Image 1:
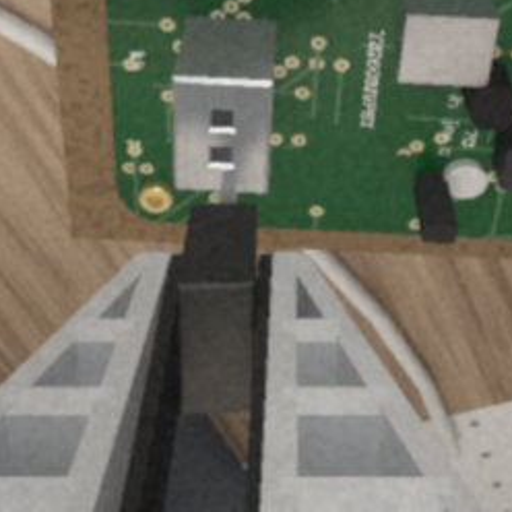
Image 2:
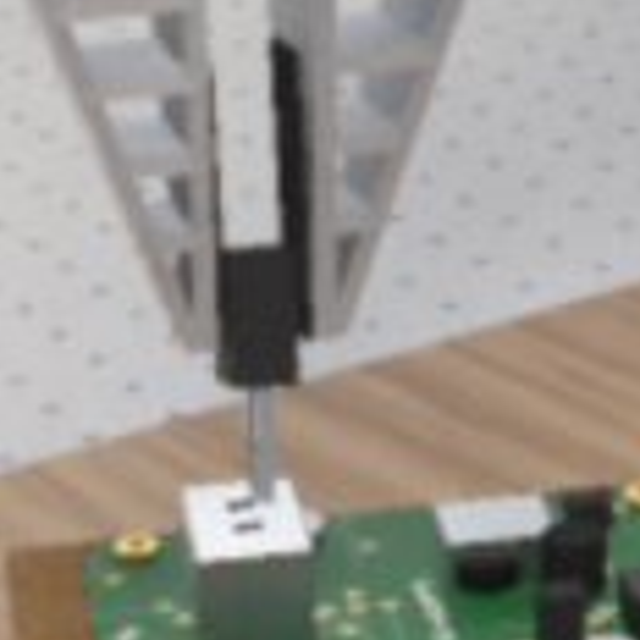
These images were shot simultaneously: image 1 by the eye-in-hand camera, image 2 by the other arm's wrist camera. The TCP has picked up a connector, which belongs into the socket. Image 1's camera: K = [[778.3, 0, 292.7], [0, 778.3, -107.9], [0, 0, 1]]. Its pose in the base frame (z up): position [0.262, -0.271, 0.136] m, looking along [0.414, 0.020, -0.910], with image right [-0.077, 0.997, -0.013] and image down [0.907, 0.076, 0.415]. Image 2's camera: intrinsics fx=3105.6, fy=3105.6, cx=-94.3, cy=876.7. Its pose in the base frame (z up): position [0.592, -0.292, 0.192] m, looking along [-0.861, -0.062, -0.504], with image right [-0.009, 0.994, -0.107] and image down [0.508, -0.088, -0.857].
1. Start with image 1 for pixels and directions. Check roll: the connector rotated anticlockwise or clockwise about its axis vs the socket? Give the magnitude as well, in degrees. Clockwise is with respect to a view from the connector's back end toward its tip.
3 degrees anticlockwise
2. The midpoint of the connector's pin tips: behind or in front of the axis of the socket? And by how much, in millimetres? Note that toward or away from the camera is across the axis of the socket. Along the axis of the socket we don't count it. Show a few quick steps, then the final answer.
Image 1: tip at (230, 198), socket at (221, 139)
Image 2: tip at (263, 501), socket at (244, 515)
Let g be the gap along the axis, d the offset away from image 1's camera, and s the offset to the right in image 1
s ≈ 1.7 mm
In image 1 it looks 6.0 mm out along the axis: 0.67 g + 0.74 d - 0.01 s = 6.0
In image 2 it looks 1.2 mm out along the axis: 0.91 g - 0.41 d = 1.2
Solving: g = 3.5 mm, d = 4.9 mm
So: 4.9 mm behind
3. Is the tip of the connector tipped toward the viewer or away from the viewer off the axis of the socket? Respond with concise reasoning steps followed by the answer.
Tip at (230, 198)
20 mm back along its center line: (219, 324)
If it were straight, that would be at (209, 381)
The difference has a component of 47.6 px toward the viewer
At about 7.94 px/mm, that's 47.6 / 7.94 = 6.0 mm
Its back end leans asin(6.0 / 20) = 17° that way, so its tip points away from the viewer
So: Away
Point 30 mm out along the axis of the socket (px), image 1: (182, 423)
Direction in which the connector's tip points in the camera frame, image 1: [-0.03, -0.13, 0.99]
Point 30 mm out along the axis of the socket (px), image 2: (227, 208)
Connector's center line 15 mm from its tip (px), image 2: (255, 337)
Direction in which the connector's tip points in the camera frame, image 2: [0.08, 0.97, 0.22]
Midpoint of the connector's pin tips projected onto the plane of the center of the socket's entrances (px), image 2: (265, 536)
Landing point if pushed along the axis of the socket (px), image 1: (233, 174)
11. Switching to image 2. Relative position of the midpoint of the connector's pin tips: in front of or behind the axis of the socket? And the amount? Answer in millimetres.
4.9 mm in front
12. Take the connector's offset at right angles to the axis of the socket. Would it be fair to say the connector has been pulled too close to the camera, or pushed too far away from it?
pulled
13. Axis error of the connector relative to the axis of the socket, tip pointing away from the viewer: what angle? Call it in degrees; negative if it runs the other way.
-17
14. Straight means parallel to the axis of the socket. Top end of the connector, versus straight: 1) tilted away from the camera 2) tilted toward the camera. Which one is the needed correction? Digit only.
2
